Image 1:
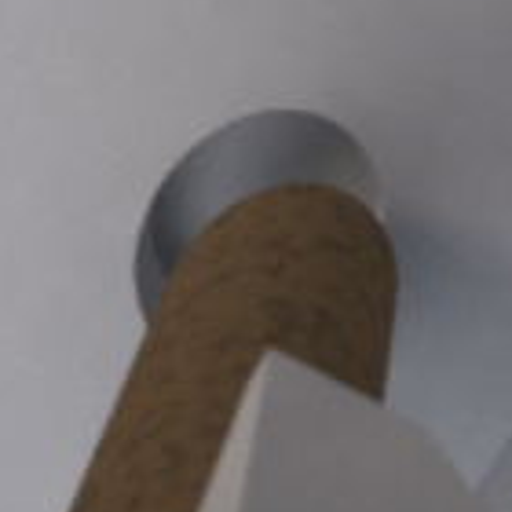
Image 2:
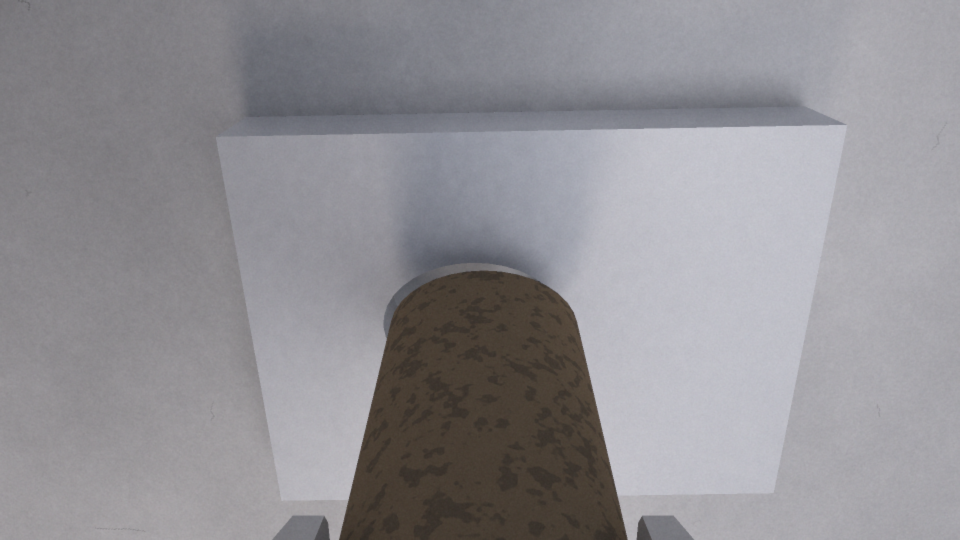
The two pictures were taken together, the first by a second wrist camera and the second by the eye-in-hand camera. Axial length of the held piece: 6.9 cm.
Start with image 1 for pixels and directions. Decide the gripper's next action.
Swing the held piece's rear end 2 degrees to the right, pivoting on its tip. Move the held piece 3.0 mm to the left and 3.0 mm nearer to the camera. Then slide it straight in.
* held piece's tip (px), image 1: (274, 316)
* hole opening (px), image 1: (256, 247)
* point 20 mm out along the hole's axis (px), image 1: (240, 327)
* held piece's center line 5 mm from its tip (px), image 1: (268, 336)
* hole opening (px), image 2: (473, 325)
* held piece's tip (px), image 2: (484, 332)
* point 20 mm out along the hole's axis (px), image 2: (472, 389)
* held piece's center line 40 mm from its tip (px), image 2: (483, 526)
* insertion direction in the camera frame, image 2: [0.00, -0.41, 0.91]
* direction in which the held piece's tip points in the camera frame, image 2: [0.00, -0.45, 0.89]
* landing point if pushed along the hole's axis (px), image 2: (483, 305)
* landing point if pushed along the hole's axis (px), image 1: (280, 278)
